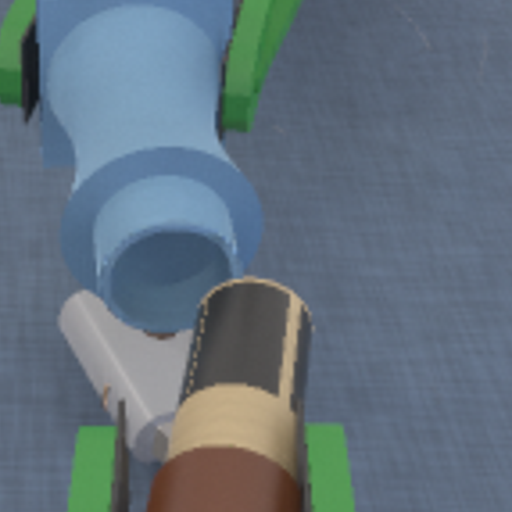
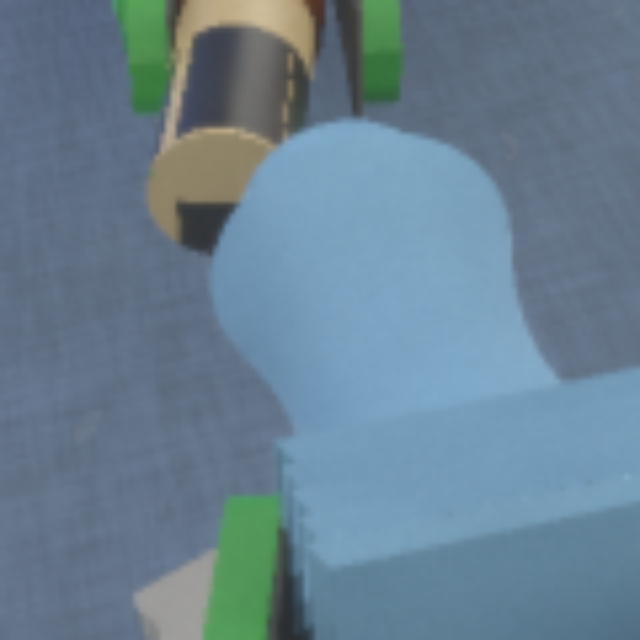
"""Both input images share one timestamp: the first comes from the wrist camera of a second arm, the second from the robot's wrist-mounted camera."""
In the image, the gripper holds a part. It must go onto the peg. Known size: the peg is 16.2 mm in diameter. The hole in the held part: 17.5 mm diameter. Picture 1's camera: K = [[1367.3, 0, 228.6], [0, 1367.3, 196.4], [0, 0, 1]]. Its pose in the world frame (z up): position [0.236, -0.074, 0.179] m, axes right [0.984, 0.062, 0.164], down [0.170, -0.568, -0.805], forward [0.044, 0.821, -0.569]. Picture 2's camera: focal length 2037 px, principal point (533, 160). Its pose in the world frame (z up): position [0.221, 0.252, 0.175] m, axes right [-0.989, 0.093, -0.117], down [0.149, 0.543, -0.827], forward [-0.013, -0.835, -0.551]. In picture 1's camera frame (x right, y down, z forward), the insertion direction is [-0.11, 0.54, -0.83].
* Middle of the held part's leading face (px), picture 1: (170, 279)
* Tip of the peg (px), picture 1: (254, 325)
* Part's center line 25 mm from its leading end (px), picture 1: (152, 179)
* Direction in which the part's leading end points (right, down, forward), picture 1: [0.15, 0.58, -0.80]
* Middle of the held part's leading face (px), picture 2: (338, 204)
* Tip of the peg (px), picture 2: (223, 196)
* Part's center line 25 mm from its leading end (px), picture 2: (398, 347)
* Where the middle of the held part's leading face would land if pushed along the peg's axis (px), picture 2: (340, 175)
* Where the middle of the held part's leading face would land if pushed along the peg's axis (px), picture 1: (165, 302)
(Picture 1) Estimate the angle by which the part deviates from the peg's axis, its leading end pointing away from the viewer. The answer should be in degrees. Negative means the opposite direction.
0
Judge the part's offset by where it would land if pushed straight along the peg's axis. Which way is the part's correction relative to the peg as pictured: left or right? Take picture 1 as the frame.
Right
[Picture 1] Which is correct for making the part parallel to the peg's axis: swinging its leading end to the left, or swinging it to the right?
Left
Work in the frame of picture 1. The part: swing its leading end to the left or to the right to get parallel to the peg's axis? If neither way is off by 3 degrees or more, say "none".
Left
